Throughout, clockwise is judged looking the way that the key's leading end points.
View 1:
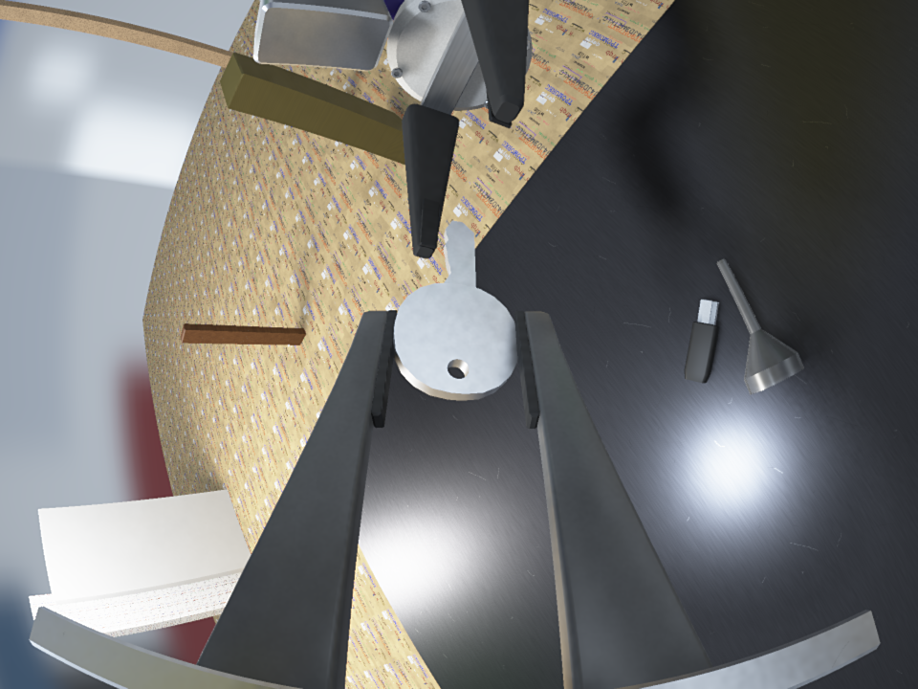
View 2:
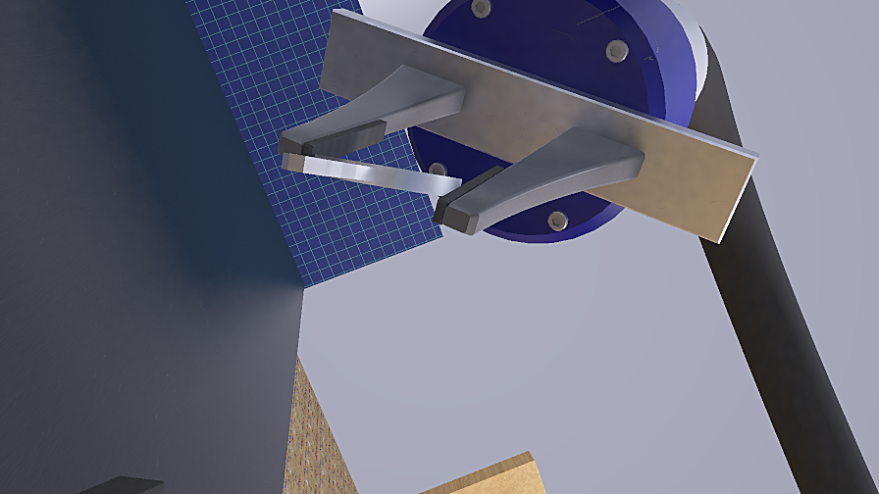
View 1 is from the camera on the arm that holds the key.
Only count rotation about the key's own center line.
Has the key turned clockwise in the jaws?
yes
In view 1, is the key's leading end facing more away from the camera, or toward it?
away
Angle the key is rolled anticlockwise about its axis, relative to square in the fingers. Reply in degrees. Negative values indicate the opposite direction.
-12
